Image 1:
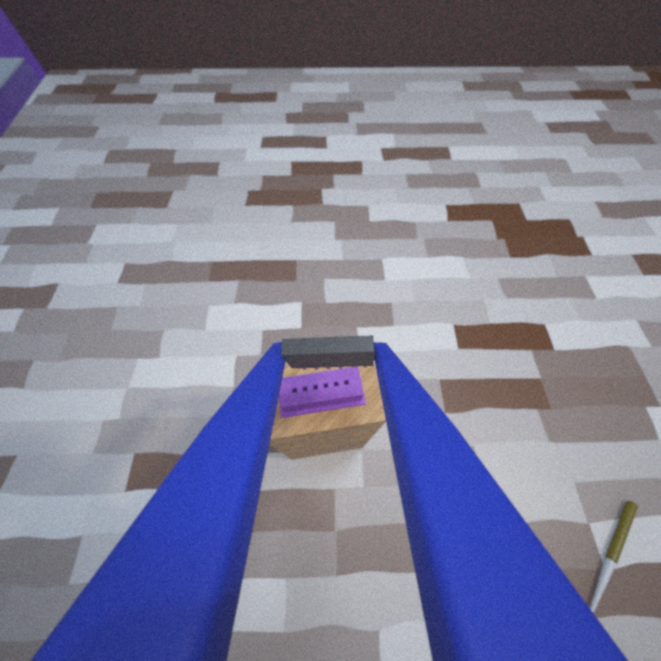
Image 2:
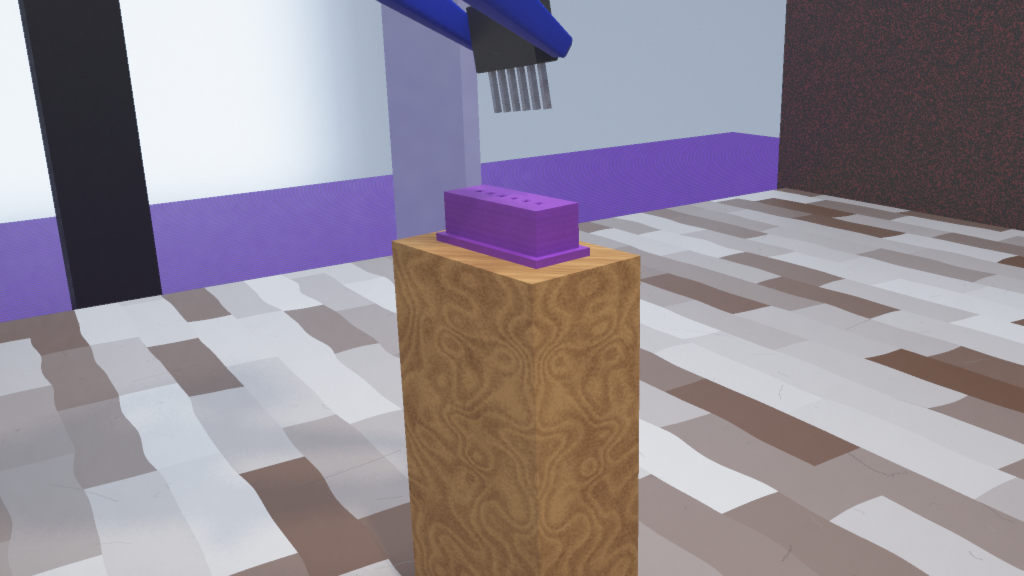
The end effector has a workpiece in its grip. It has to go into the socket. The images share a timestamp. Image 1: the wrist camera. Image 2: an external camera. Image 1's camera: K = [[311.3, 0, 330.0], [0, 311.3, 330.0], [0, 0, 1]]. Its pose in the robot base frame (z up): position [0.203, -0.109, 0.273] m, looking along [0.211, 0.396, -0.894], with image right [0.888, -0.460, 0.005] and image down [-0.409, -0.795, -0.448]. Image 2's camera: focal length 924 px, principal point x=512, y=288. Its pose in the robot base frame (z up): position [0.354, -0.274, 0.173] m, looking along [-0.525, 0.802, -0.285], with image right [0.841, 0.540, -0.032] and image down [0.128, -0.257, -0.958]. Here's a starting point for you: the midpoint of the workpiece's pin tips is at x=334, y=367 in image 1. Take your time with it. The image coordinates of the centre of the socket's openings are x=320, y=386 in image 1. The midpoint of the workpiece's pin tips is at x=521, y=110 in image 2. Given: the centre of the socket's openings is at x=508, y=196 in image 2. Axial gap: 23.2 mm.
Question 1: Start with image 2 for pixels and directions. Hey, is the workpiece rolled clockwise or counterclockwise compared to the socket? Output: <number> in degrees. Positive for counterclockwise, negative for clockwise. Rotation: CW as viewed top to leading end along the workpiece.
-9
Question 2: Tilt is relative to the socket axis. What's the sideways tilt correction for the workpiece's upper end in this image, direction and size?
Right, 7°
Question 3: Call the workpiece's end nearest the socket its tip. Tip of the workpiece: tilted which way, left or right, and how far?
7° to the right
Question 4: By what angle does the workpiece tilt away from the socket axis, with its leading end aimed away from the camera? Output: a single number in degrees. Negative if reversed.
-3
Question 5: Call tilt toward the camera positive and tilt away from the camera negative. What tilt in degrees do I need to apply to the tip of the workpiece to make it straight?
-3°
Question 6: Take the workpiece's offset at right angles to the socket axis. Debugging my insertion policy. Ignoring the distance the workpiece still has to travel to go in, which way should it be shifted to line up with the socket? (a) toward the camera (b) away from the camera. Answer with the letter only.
b
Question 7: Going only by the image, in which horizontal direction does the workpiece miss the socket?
Rightward
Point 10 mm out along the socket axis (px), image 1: x=320, y=379
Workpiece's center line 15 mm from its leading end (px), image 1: x=330, y=356
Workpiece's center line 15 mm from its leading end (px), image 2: x=512, y=51
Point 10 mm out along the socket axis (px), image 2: x=506, y=159
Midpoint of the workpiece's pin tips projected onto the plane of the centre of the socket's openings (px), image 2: x=524, y=199
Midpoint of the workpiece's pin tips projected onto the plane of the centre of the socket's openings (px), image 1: x=333, y=383
